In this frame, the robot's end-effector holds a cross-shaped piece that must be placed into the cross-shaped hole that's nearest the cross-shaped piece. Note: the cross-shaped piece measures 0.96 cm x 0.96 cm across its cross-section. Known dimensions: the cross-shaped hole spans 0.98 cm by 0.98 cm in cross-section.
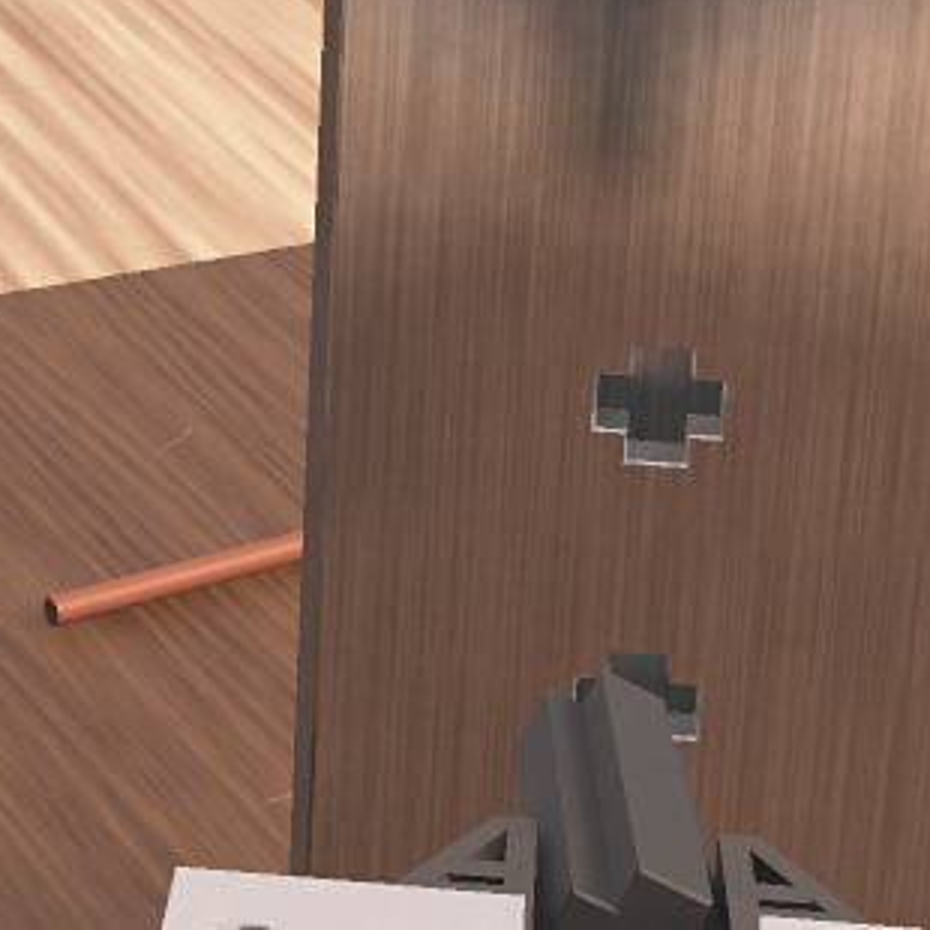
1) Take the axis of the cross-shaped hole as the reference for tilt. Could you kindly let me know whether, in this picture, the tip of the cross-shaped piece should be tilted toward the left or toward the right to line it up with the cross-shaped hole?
The tip should be tilted toward the right.

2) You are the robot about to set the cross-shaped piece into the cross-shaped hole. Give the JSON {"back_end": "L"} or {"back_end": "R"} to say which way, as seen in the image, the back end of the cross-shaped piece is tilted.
{"back_end": "R"}

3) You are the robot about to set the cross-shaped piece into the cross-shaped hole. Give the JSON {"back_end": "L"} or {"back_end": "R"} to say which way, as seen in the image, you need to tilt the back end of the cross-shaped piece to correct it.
{"back_end": "L"}

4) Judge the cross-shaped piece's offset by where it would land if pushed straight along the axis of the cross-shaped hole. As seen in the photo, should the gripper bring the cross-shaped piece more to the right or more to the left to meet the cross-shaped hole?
It should bring it more to the right.

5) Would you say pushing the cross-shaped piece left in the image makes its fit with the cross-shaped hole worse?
Yes

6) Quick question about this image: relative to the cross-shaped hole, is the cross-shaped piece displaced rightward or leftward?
It's displaced leftward.

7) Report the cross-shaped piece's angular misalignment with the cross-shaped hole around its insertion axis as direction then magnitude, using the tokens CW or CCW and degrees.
CW 23

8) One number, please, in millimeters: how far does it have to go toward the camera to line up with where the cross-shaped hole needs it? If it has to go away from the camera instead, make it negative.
-2.1 mm

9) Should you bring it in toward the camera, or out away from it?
Out away from it

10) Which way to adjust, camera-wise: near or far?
Far.

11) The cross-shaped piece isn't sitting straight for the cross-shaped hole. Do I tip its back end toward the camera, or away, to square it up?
Away

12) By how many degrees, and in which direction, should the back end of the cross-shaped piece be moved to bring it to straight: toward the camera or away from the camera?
14°, away from the camera
